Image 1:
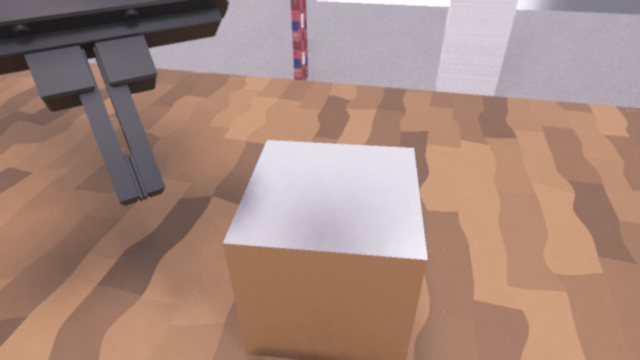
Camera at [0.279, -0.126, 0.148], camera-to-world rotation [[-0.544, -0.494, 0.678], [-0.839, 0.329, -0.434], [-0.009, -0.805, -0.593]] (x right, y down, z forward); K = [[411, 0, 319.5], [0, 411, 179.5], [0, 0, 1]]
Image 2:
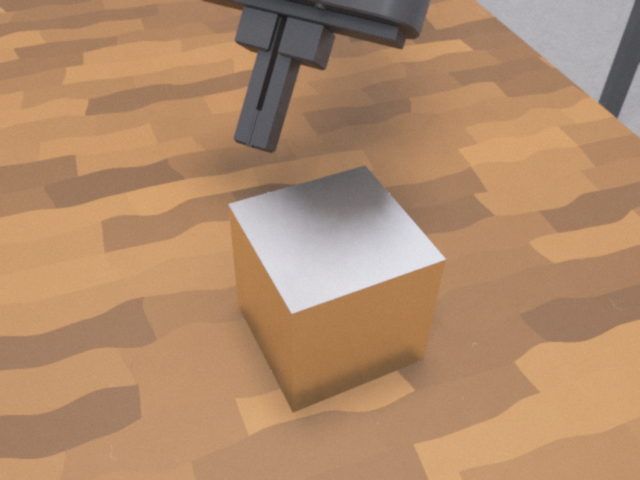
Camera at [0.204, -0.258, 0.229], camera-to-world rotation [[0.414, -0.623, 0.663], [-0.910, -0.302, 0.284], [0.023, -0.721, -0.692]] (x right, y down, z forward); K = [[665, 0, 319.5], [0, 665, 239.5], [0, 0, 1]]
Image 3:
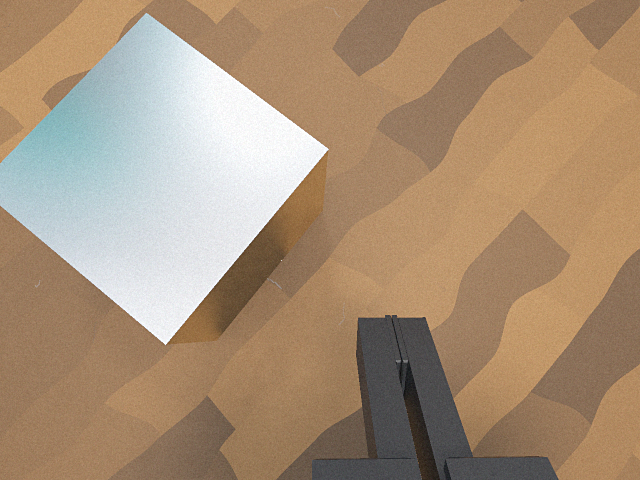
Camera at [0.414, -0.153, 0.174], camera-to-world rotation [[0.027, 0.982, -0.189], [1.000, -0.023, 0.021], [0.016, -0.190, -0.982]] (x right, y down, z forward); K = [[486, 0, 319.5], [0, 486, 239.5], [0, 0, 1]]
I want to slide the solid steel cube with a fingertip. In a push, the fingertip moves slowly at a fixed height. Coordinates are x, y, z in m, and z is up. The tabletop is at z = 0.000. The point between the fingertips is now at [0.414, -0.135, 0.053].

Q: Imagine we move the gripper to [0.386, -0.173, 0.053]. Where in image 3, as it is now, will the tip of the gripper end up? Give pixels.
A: [232, 225]

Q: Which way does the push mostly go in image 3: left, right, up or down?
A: left

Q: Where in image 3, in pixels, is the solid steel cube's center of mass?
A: [186, 200]

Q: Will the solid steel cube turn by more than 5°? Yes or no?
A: No

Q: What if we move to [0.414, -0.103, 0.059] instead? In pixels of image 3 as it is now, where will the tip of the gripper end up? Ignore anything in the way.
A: [526, 329]

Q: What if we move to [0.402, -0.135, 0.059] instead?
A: [390, 283]

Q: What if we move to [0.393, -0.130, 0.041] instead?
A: [393, 256]

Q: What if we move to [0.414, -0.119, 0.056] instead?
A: [454, 331]

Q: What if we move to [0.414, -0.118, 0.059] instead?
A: [464, 331]
